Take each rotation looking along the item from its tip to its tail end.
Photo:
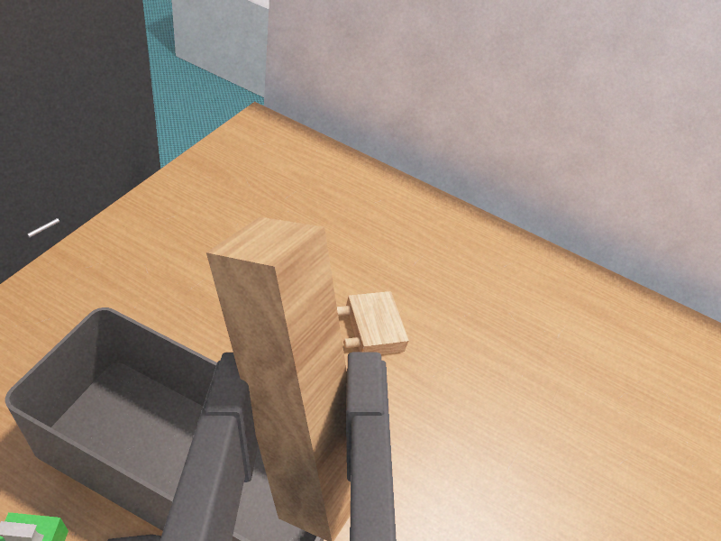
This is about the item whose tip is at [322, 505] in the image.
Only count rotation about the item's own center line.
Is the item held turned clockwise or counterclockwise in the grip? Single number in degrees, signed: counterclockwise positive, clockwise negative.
30
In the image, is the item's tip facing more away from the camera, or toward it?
away
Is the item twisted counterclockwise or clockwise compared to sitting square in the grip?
counterclockwise
